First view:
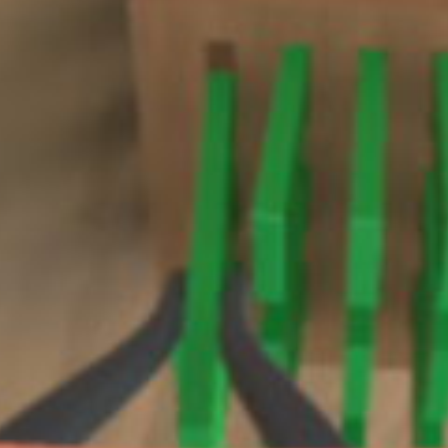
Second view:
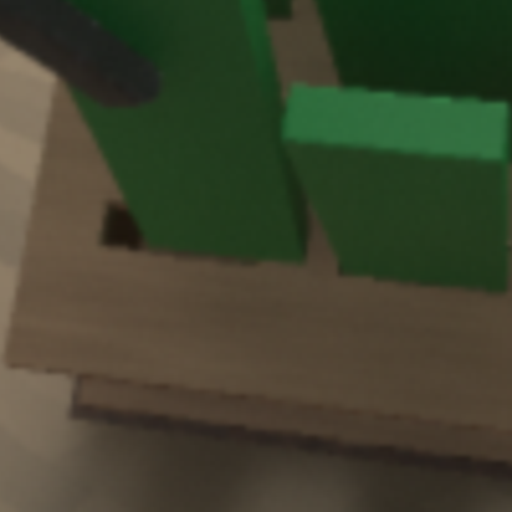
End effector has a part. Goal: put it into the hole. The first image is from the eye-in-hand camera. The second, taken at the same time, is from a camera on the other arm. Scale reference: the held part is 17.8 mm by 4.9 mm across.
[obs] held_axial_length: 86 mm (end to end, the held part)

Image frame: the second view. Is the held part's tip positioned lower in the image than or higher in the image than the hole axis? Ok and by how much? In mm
0.8 mm lower

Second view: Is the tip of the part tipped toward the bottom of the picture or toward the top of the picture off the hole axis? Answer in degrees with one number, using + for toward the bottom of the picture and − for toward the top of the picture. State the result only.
+5.4

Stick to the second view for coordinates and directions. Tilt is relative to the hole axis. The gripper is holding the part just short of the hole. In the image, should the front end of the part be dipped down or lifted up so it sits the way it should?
up

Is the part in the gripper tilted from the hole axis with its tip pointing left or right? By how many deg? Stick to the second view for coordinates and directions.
2.6° left

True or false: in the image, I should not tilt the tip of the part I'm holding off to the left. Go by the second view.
True

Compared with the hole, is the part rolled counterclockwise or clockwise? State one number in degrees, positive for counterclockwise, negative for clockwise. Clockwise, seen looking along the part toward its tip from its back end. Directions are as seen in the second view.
+0.2

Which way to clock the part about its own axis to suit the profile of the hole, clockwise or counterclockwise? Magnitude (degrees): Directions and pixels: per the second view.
0.2° clockwise
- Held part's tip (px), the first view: (221, 109)
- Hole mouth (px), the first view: (220, 83)
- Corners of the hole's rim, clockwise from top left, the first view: (205, 42), (232, 43), (235, 122), (209, 121)
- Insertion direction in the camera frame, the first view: [0.08, -0.54, 0.84]
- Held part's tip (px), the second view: (229, 236)
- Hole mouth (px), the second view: (181, 232)
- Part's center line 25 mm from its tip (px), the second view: (200, 155)
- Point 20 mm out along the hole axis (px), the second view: (145, 187)
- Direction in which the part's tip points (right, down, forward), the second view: [0.13, 0.42, 0.90]
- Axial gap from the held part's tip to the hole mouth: 0.6 mm
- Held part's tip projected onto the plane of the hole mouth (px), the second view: (230, 237)
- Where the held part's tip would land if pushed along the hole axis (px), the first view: (222, 107)

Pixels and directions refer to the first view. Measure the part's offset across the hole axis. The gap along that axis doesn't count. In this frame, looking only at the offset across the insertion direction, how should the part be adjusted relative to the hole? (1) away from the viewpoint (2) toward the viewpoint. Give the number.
2

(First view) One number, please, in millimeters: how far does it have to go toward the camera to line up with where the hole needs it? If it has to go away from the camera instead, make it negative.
+5.5 mm

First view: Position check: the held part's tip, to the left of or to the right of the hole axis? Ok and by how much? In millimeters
1.5 mm right

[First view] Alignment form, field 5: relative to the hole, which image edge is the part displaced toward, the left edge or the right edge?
Right edge
